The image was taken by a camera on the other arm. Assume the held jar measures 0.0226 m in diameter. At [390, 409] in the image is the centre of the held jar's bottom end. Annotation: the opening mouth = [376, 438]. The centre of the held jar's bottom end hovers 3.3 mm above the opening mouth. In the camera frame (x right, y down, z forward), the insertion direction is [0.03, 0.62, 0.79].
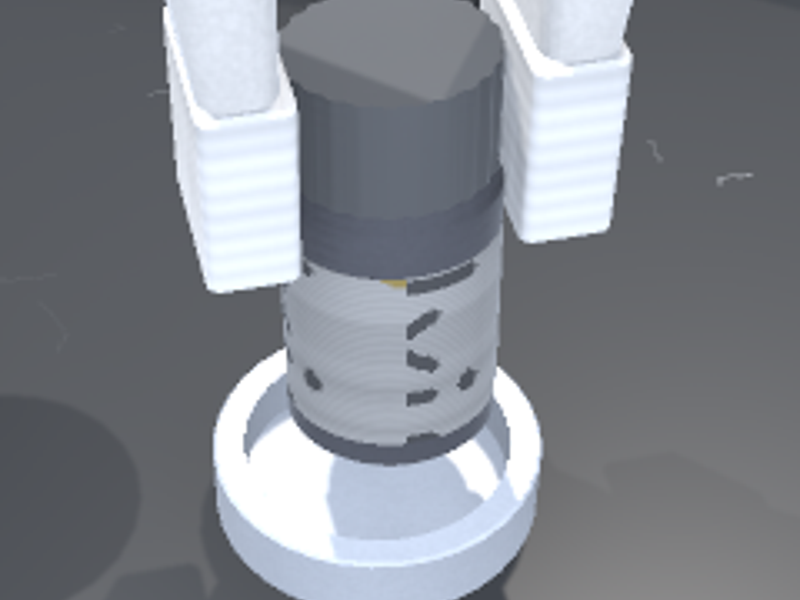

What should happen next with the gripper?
Tilt the held jar's top 5° toward the viewer, pivoting on its leading end. Then push it straight in.
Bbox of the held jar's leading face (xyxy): [306, 355, 474, 465]
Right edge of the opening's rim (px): [510, 440]
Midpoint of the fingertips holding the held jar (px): [390, 202]
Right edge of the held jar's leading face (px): [475, 408]
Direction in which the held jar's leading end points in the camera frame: [0.04, 0.68, 0.73]
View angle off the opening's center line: 44°
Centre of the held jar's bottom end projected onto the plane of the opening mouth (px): [390, 429]
